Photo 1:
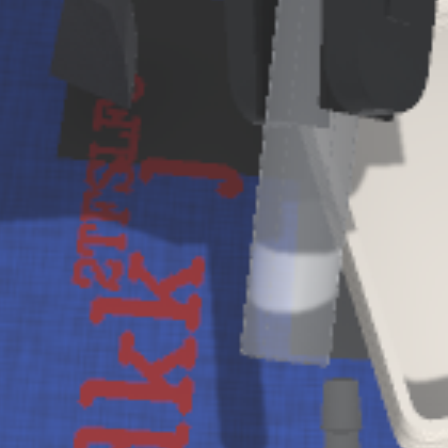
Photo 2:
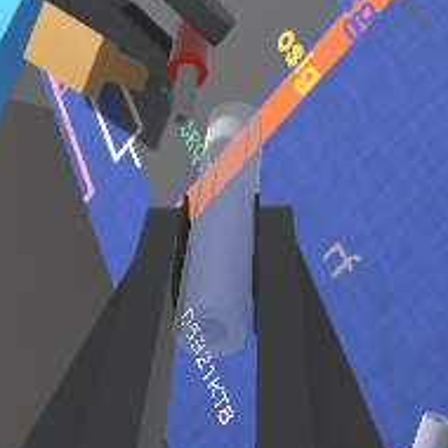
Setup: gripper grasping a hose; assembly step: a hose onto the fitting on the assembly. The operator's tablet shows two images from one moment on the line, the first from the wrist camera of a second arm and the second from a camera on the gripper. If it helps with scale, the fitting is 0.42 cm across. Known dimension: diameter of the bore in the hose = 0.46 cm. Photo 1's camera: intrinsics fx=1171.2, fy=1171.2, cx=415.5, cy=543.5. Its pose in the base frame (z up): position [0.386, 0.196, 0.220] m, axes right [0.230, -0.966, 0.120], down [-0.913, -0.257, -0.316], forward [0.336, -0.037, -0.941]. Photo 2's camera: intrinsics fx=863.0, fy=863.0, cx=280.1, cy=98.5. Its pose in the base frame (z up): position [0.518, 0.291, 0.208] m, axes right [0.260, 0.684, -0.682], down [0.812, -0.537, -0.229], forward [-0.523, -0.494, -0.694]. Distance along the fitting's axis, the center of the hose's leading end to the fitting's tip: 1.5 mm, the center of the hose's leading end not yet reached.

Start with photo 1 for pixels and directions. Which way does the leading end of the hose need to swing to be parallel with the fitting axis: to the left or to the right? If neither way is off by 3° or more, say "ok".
Right
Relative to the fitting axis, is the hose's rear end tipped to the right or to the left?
Right
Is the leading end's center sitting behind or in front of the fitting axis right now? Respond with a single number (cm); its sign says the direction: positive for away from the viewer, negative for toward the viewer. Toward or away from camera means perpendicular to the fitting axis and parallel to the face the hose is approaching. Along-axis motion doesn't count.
0.78
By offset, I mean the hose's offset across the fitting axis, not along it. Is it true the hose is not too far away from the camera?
No
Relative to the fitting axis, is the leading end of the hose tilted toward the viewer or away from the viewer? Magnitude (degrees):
Toward, 1°
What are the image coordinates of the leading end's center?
[284, 360]
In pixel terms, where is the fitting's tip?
[340, 379]
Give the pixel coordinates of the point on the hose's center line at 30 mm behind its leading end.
[318, 60]
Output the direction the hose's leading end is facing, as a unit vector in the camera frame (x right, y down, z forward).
[-0.13, 0.97, 0.18]
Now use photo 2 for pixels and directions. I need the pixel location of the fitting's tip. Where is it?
[180, 118]
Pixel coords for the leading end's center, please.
[236, 122]
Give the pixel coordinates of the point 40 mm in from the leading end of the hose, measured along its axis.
[215, 286]
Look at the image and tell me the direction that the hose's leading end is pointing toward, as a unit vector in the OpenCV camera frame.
[0.02, -0.52, 0.85]
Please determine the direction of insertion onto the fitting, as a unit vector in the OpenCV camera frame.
[-0.04, -0.41, 0.91]
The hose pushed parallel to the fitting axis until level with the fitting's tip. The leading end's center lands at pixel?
[236, 119]
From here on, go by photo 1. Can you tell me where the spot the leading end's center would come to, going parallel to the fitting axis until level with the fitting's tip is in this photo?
[284, 374]
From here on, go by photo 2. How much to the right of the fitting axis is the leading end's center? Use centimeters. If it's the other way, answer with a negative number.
0.96
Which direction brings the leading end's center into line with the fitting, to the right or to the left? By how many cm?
Left, 0.96 cm
